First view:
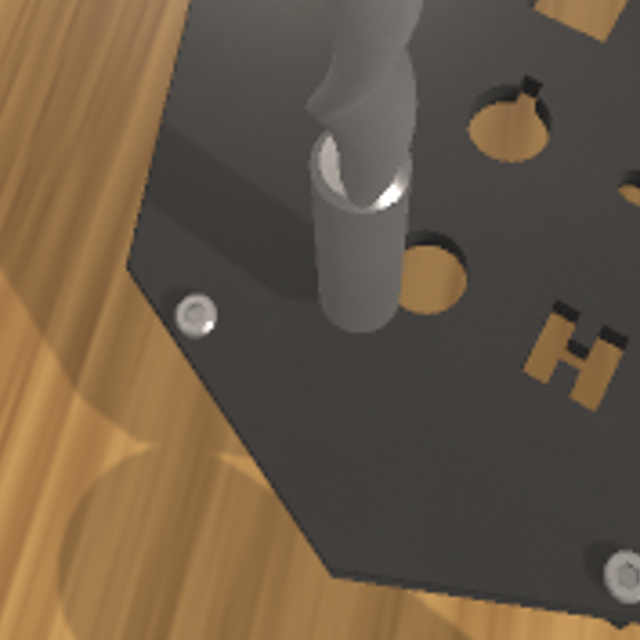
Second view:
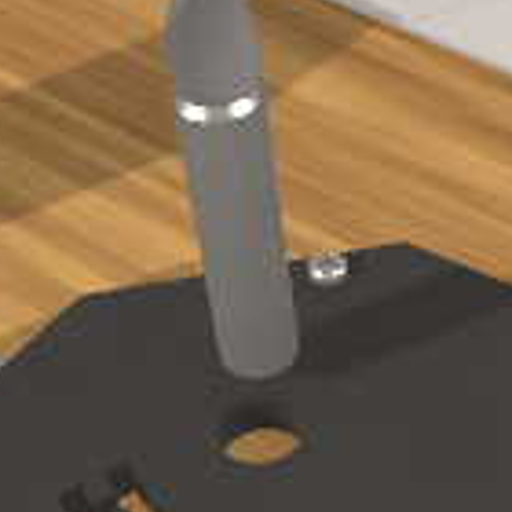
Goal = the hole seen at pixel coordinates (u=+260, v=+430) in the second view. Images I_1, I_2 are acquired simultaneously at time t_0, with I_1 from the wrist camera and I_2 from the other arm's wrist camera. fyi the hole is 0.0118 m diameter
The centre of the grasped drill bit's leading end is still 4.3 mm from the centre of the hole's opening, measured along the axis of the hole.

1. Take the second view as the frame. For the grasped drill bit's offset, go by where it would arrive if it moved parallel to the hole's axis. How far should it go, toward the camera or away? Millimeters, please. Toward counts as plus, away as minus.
+10.0 mm
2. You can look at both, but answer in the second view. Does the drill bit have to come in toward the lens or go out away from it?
in
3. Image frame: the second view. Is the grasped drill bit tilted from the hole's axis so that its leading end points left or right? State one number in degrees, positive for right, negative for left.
1
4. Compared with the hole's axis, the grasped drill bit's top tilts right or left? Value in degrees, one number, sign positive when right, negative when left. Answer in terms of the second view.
-1
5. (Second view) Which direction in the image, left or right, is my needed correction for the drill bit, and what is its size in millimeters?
Left, 1.3 mm
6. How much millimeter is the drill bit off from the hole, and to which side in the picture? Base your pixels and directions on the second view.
1.3 mm to the right
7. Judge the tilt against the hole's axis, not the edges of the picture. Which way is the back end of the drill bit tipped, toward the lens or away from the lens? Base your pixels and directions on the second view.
Toward the lens
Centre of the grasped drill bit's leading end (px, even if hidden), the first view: (359, 294)
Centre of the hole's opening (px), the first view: (426, 271)
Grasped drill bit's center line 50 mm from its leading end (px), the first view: (360, 141)
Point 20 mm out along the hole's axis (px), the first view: (425, 219)
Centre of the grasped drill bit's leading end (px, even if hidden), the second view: (260, 353)
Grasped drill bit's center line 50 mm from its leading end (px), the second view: (210, 50)
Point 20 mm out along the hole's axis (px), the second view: (245, 321)
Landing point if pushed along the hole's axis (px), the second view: (262, 376)
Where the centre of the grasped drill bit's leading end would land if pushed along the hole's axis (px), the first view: (361, 304)
